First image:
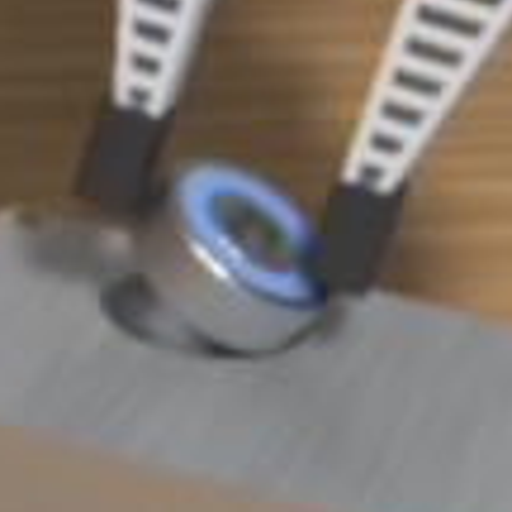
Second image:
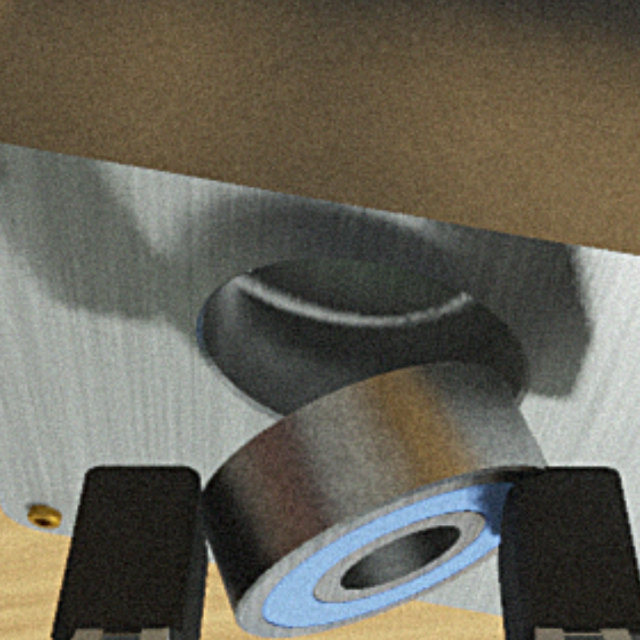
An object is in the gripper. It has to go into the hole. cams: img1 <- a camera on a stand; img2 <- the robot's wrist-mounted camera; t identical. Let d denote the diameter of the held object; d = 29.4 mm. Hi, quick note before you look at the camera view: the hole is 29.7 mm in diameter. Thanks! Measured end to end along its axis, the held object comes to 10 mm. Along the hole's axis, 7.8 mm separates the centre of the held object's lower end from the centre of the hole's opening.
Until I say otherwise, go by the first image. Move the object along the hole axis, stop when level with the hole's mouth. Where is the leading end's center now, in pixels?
x=204, y=321
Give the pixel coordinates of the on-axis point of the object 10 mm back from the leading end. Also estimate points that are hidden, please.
x=252, y=231
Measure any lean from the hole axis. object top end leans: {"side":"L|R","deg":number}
{"side":"R","deg":30}
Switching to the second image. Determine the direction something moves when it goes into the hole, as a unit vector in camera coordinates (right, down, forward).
[0.15, -0.75, 0.64]
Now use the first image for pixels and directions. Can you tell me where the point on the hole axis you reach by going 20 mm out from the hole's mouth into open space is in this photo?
x=219, y=192
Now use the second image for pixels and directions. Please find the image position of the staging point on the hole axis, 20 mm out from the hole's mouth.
x=322, y=568
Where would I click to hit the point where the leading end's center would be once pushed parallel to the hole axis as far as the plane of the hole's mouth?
x=370, y=379
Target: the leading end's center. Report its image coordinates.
x=356, y=454
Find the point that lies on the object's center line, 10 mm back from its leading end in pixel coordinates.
x=400, y=557
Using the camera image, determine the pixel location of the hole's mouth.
x=361, y=361
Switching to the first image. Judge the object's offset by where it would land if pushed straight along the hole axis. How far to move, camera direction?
3 mm away from the camera.
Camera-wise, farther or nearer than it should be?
Nearer
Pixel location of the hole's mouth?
x=202, y=312
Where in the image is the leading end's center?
x=211, y=274
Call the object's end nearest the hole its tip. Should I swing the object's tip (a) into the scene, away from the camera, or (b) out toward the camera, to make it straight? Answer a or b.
b
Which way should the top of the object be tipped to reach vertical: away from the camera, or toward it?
away
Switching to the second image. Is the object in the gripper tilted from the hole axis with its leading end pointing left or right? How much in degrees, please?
31° left
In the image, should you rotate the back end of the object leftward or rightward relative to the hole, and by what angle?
Leftward, 31°
